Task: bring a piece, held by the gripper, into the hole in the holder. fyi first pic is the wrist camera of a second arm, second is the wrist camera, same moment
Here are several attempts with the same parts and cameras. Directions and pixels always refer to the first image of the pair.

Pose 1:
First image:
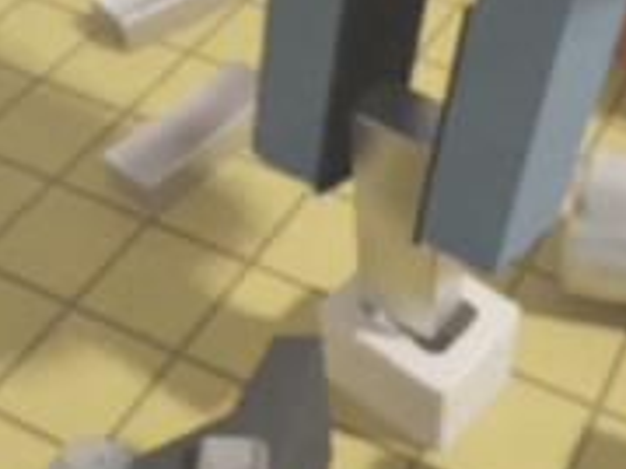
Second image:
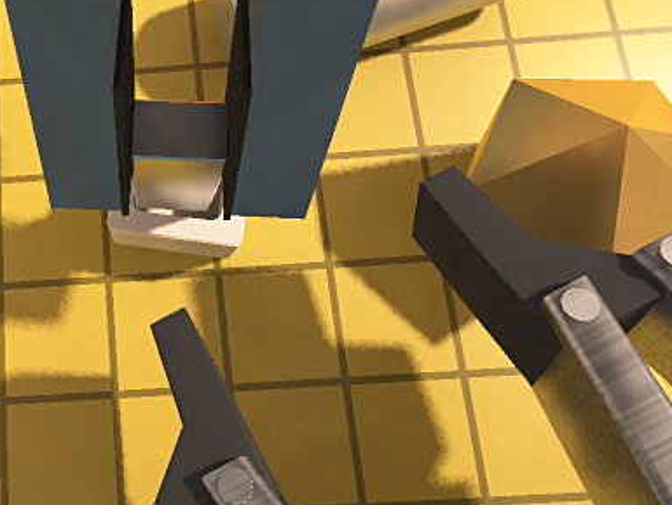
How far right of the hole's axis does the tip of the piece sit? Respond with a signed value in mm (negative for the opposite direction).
-2
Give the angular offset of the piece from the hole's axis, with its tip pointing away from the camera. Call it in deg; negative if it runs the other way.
0
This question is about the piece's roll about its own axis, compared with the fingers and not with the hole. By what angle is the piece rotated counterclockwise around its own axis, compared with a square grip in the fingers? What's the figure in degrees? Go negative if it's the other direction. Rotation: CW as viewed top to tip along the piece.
0

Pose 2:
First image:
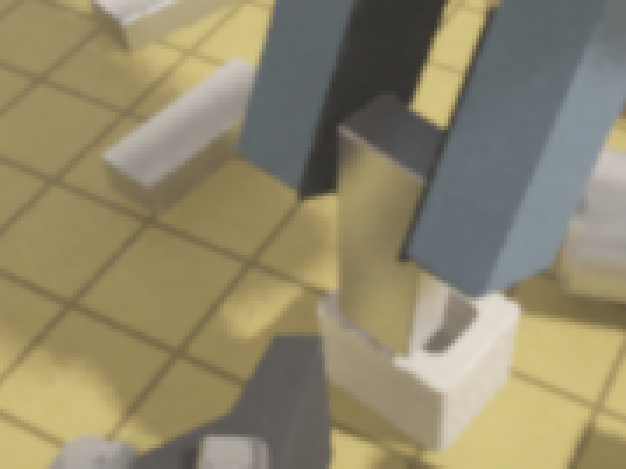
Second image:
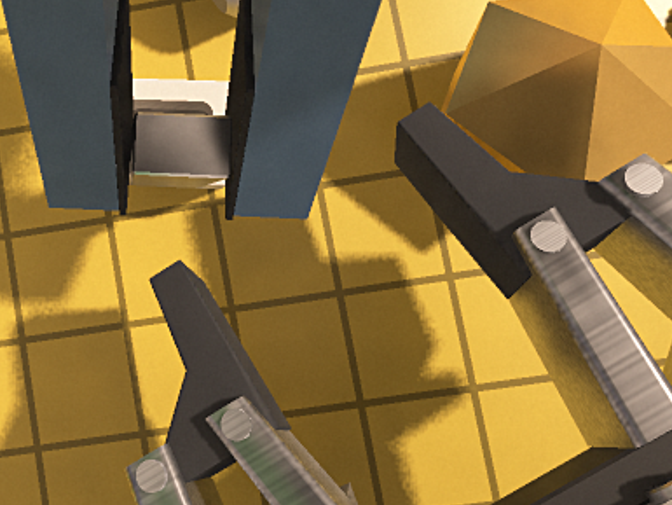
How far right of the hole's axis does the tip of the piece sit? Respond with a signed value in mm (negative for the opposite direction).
-5
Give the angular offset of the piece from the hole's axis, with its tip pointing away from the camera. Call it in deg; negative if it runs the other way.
2
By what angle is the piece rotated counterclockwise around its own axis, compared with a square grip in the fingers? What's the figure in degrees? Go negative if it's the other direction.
0

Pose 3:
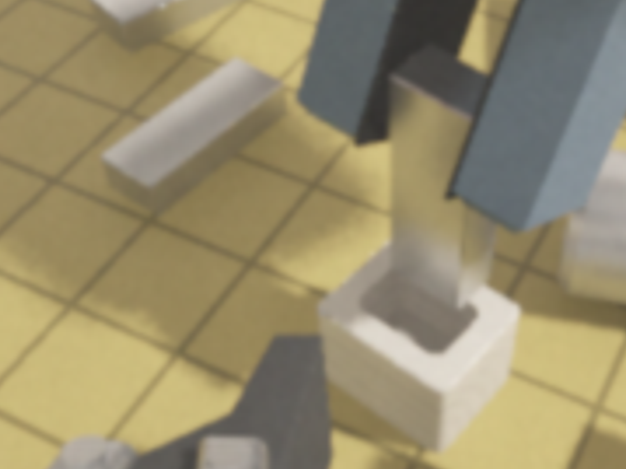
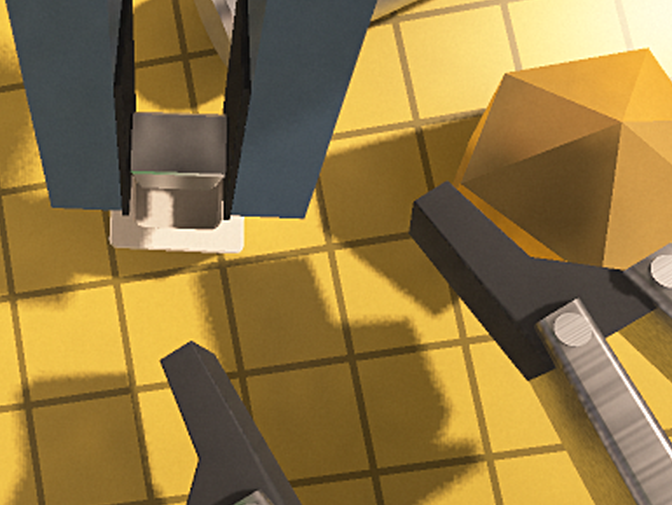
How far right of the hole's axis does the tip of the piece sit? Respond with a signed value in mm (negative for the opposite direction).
3
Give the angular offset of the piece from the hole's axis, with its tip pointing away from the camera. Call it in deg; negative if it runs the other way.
0
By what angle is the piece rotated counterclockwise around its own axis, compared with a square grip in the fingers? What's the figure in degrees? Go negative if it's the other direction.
0

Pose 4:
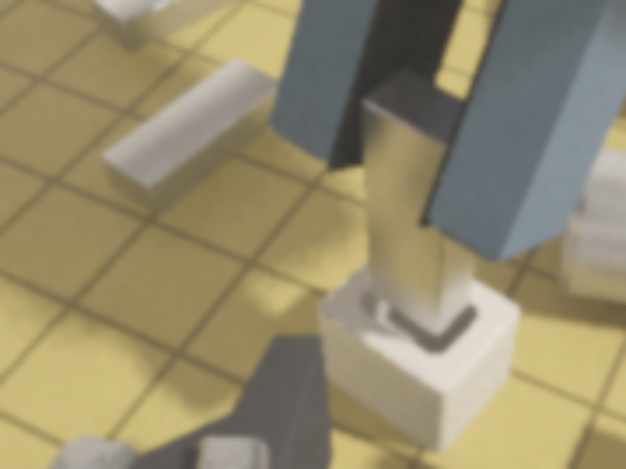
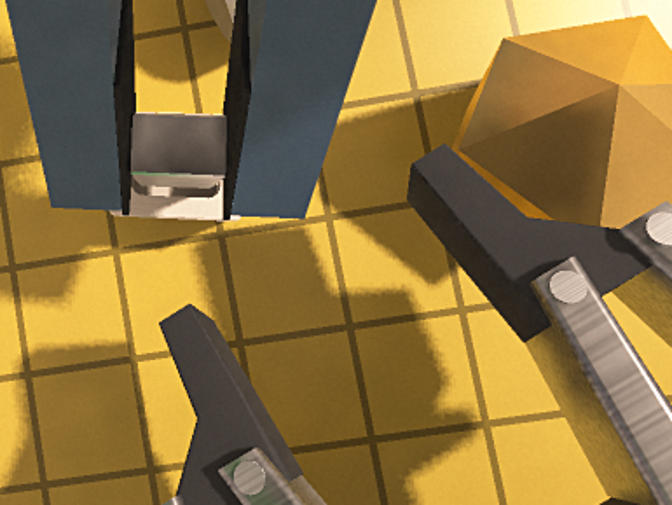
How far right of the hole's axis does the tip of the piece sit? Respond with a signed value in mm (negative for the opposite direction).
0
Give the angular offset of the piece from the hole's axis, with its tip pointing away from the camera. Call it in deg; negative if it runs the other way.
0
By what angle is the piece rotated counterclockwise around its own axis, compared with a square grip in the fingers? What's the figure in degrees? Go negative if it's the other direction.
0

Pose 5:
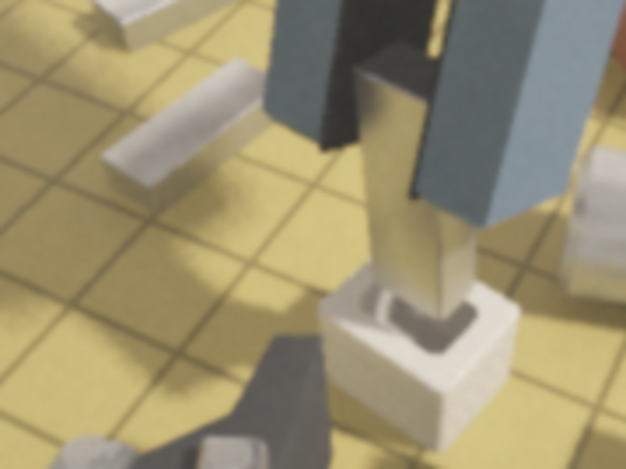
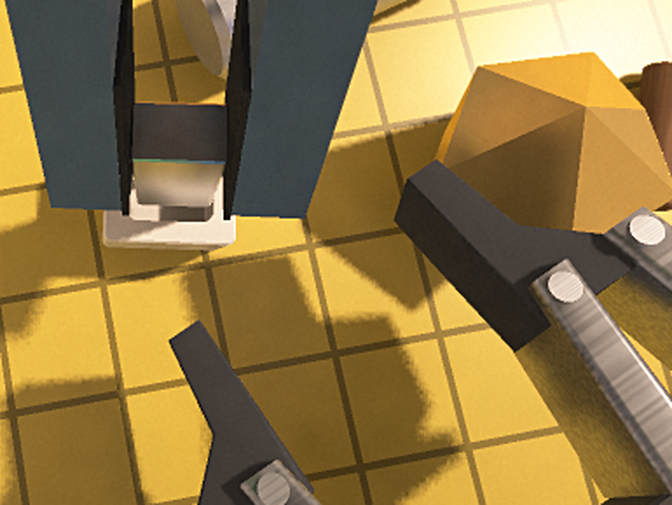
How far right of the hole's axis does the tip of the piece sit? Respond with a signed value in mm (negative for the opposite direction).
1
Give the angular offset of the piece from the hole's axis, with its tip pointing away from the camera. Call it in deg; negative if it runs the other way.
-5
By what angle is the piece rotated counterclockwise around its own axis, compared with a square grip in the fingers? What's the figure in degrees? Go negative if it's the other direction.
0
